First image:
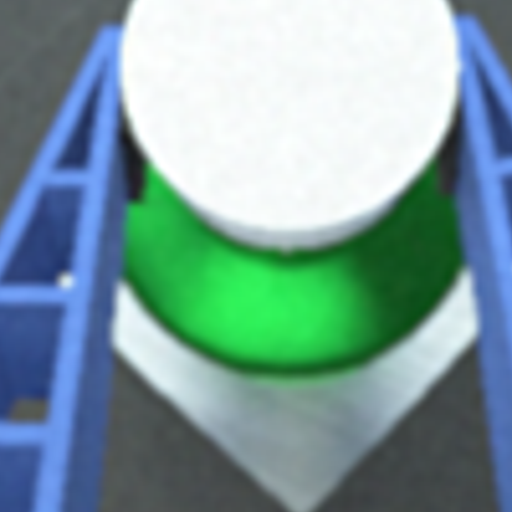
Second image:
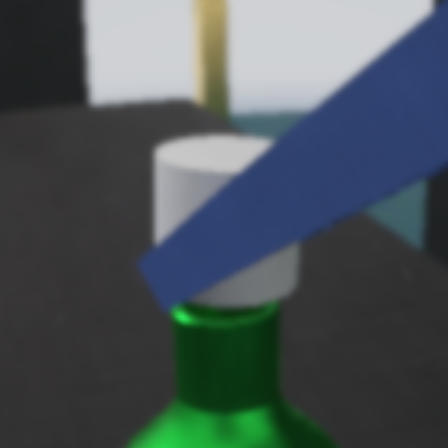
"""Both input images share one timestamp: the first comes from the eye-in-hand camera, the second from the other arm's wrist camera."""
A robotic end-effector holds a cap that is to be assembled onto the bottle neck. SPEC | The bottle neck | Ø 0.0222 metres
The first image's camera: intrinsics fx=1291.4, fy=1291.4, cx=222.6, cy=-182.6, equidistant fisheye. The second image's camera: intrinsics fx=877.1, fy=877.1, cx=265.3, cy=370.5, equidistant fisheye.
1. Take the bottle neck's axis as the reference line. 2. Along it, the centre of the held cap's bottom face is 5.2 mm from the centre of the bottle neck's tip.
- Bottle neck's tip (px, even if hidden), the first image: (289,120)
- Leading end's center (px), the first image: (290,111)
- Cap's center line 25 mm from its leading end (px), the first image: (289,63)
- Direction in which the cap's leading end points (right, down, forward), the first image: [0.05, 0.38, 0.92]
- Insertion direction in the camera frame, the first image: [0.06, 0.44, 0.89]
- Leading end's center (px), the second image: (226,278)
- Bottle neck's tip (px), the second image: (225,302)
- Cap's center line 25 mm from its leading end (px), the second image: (230,158)
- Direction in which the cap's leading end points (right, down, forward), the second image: [-0.05, 0.88, 0.47]
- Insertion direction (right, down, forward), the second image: [0.01, 0.90, 0.44]
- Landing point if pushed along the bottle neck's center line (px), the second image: (227,302)
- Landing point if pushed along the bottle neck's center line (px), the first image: (290,122)

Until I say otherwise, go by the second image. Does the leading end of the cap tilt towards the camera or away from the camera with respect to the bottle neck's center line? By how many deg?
Away, 2°

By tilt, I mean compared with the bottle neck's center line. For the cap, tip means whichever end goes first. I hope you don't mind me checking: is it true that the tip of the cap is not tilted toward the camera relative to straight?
Yes

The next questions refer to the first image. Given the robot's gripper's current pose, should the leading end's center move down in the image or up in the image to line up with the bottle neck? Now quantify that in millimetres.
Up, 0.2 mm
